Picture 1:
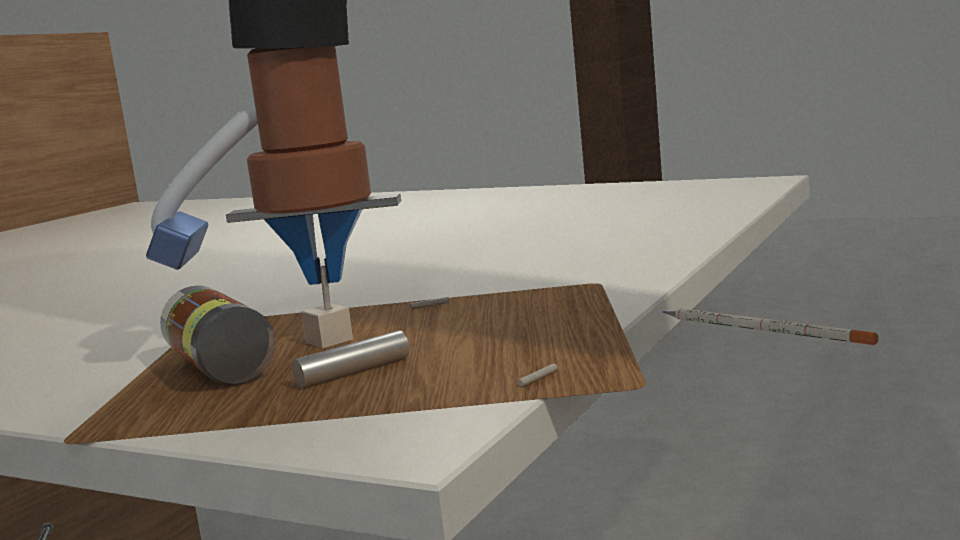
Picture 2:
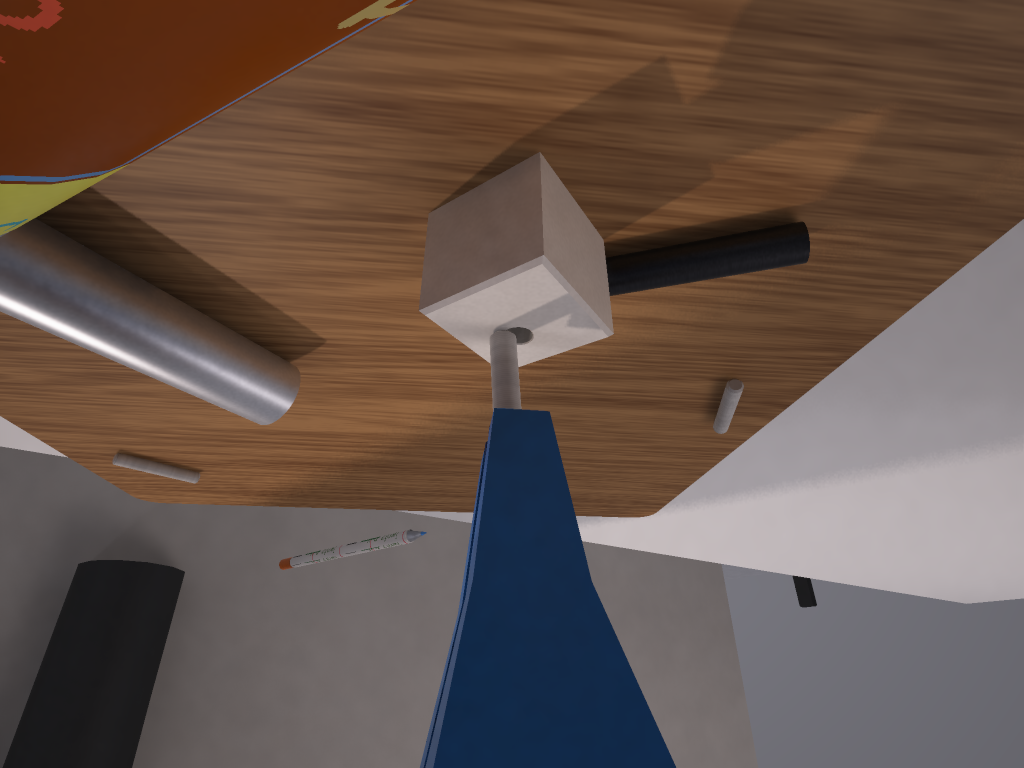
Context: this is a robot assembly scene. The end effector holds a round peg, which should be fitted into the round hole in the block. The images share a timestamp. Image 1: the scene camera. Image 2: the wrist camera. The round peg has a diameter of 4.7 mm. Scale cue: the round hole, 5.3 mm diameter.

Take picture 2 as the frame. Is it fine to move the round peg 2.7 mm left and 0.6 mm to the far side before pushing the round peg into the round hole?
Not yet. That move goes the wrong way. Swing the round peg's back end 3° left, pivoting on its leading end. Shift the round peg 2.7 mm right and 0.6 mm to the far side. Then slide it straight in.
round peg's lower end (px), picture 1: [327, 309]
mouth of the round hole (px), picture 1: [328, 308]
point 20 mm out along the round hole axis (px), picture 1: [324, 280]
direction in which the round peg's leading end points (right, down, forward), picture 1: [0.08, 0.99, 0.15]
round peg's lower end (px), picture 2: [502, 335]
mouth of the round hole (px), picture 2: [518, 336]
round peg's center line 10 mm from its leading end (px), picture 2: [505, 386]
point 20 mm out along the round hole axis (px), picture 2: [518, 440]
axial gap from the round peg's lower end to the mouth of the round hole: 0.3 mm
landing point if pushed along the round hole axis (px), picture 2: [502, 334]
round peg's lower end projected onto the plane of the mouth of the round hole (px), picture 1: [327, 309]
